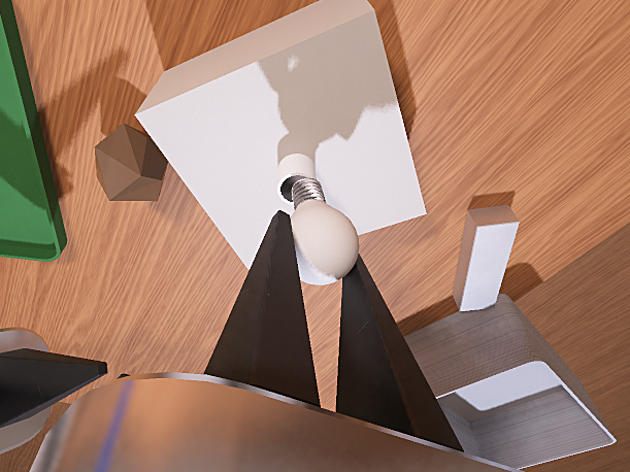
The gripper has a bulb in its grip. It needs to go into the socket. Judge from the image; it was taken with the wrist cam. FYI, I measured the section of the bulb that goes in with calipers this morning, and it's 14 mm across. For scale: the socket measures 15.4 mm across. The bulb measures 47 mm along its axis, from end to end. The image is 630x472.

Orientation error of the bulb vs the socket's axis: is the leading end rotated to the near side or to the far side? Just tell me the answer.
Near side
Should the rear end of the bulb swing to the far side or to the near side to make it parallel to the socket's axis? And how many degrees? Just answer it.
8.3° to the near side
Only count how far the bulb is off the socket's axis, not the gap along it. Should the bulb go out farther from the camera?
Yes
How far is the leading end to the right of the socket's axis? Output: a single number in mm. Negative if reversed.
4.0
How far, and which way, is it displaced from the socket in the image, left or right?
4.0 mm right
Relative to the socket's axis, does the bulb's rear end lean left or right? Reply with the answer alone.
Right
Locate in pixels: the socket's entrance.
(297, 189)
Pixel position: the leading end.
(306, 188)
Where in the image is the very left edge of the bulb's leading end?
(291, 190)
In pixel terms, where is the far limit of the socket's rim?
(298, 203)
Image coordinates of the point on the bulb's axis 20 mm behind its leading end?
(313, 222)
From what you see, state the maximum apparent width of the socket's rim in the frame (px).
34
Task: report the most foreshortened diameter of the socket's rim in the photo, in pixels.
28
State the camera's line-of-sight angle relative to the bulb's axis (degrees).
44.4
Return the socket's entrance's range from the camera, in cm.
17.6 cm
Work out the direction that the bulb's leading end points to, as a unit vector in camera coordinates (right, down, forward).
[-0.15, -0.73, 0.66]
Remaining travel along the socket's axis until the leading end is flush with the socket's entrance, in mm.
2.5 mm
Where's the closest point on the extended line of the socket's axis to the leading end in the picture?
(297, 192)
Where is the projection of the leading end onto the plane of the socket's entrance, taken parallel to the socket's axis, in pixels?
(306, 185)
